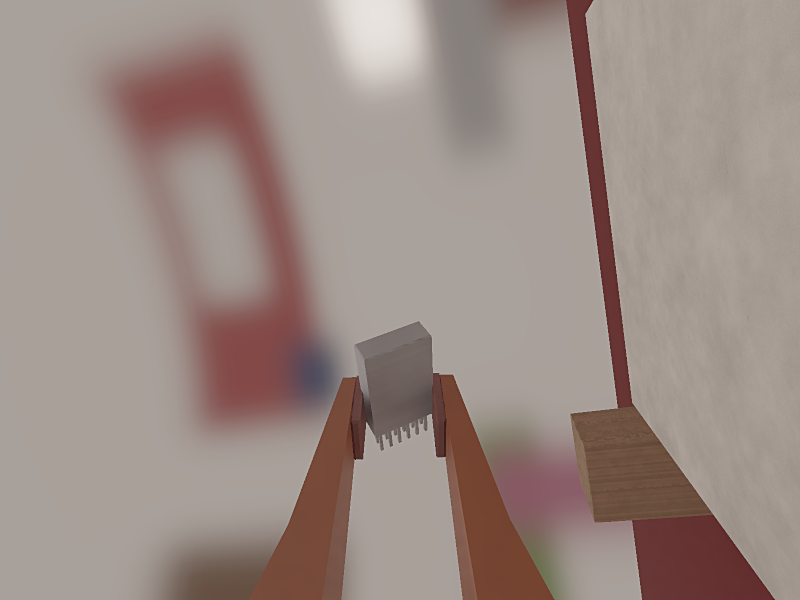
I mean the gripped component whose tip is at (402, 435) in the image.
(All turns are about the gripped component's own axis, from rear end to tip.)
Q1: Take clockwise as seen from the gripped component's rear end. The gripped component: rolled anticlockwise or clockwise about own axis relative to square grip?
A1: anticlockwise
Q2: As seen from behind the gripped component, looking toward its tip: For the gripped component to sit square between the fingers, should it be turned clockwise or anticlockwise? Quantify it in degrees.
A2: clockwise, 25 degrees
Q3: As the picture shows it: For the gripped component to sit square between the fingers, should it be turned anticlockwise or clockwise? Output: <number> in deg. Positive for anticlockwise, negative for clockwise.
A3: -25
